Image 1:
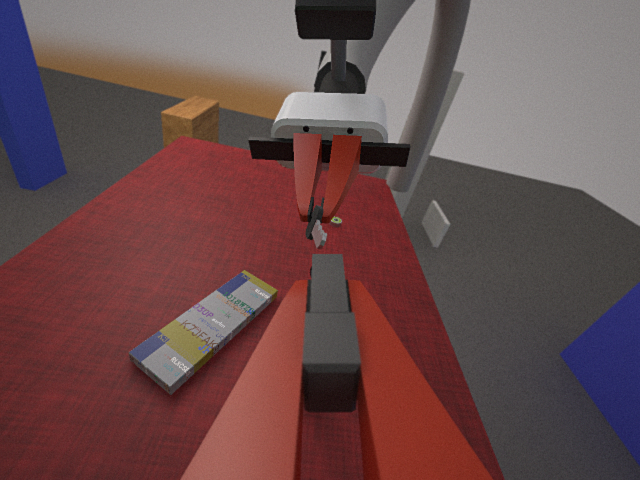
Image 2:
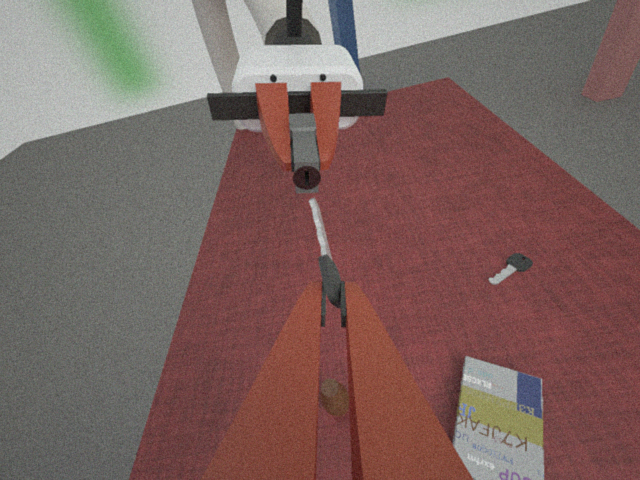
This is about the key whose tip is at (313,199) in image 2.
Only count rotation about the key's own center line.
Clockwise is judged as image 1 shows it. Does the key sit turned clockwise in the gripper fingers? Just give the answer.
yes
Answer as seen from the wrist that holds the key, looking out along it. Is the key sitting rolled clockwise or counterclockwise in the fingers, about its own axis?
counterclockwise
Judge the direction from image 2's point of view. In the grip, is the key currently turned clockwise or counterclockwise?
counterclockwise
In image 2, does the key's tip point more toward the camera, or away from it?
away
